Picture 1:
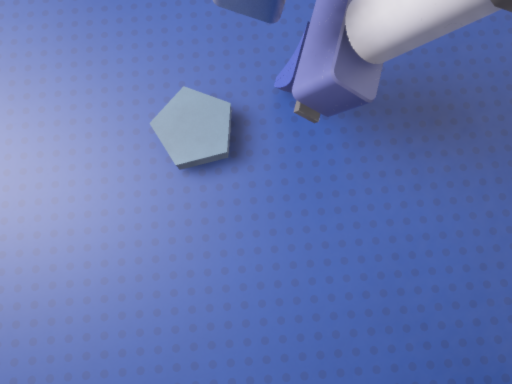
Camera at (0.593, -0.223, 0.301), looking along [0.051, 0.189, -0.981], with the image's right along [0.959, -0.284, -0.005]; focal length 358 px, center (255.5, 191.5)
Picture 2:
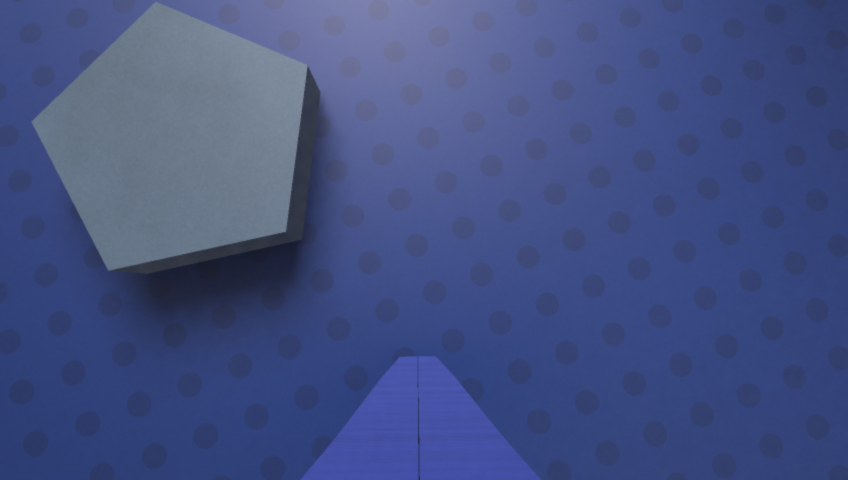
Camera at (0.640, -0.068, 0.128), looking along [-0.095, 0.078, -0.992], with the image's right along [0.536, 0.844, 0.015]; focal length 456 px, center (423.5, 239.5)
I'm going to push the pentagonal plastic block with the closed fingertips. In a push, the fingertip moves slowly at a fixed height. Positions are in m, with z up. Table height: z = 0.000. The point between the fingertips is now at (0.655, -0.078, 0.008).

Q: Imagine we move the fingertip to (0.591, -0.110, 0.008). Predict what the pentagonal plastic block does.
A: It slides, and turns clockwise by about 15° (seen from above).

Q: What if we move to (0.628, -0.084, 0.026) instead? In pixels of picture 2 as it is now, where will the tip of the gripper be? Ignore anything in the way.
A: (327, 289)

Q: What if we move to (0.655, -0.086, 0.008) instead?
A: (391, 382)
